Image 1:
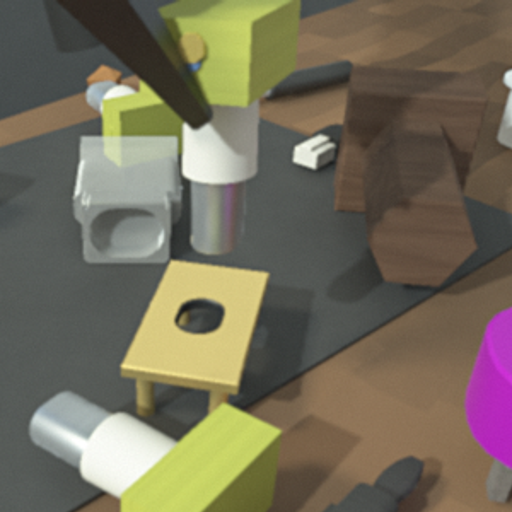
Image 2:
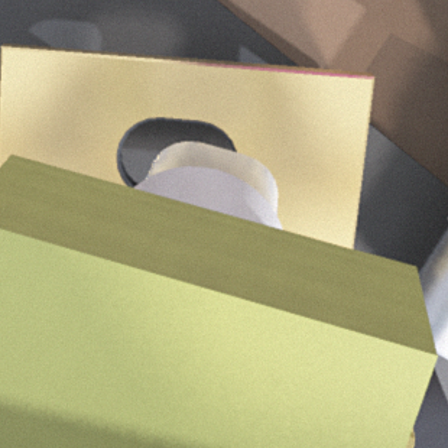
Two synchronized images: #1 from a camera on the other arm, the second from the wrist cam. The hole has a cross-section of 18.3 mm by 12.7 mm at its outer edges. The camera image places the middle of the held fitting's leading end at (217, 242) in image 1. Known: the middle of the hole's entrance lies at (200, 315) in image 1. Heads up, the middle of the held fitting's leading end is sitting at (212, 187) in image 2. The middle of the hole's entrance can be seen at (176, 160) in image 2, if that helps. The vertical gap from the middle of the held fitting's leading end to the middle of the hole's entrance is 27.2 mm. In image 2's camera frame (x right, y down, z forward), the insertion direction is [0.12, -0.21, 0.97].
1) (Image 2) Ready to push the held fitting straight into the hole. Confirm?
No. Swing the held fitting's back end 6 deg to the right and 2 deg nearer to the camera, pivoting on its tip. Turn it 9 deg anticlockwise, as seen from its back end. Shift the held fitting 5 mm to the left and 4 mm further from the camera. Then slide it straight in.

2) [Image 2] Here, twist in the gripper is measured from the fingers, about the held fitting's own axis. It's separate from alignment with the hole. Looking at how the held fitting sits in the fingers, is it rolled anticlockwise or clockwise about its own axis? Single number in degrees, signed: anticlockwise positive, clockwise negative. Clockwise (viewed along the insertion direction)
-9
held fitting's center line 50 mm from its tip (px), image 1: (223, 38)
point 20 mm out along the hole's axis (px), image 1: (203, 255)
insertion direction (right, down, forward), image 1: [0.00, 0.77, 0.64]
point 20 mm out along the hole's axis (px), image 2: (173, 199)
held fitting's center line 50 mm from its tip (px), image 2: (163, 376)
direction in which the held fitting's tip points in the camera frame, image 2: [0.21, -0.24, 0.95]
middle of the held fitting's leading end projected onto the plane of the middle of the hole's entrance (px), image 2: (210, 135)
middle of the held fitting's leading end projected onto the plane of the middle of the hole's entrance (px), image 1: (212, 327)

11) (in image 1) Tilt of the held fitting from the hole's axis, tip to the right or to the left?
right

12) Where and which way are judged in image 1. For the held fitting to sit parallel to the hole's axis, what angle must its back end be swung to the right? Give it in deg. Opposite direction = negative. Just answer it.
2
